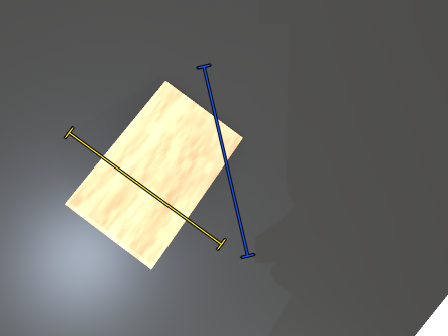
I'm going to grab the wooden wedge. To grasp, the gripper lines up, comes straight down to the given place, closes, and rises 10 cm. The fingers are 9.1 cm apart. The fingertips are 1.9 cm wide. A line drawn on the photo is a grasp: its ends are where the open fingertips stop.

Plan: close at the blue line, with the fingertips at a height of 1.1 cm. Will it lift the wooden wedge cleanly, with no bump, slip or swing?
No
